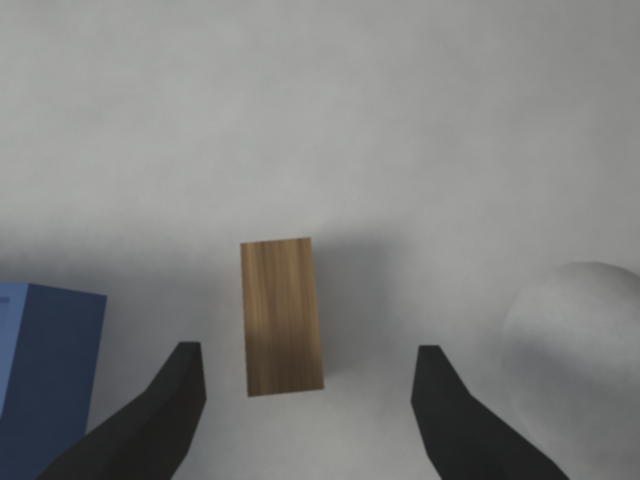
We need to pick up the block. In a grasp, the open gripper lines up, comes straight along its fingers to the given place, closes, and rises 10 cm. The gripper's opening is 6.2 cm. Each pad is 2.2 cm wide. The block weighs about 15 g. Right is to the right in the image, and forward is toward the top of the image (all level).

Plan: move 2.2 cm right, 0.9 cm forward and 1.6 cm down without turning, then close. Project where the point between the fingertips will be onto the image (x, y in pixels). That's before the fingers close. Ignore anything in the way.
(374, 340)

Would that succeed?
No.
